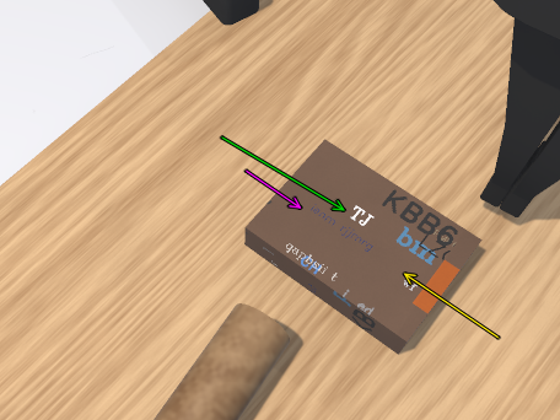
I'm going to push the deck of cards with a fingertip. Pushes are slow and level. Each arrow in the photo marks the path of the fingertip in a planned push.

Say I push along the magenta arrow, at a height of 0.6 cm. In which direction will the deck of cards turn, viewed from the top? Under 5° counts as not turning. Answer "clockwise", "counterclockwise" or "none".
none
